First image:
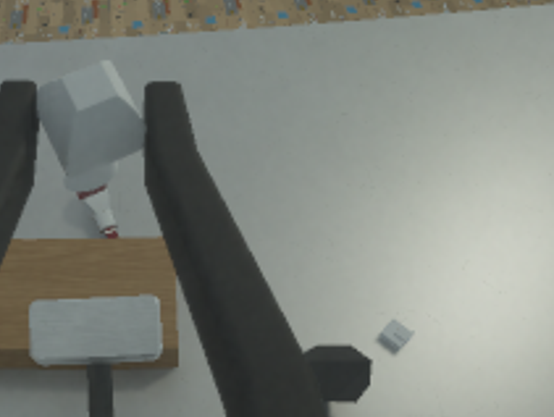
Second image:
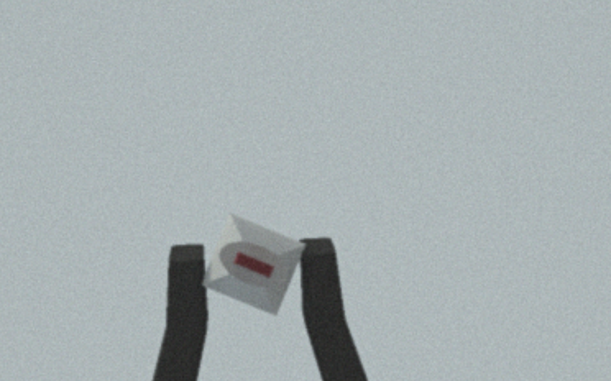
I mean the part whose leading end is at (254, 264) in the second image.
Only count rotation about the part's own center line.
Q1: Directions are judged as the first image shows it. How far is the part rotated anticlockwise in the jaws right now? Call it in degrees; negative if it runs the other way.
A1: +25

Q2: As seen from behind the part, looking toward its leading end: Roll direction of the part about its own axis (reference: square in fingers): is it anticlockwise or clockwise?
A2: Anticlockwise

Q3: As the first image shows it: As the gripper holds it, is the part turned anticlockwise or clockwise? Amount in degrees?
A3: Anticlockwise, 25 degrees

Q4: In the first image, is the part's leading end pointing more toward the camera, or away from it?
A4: Away
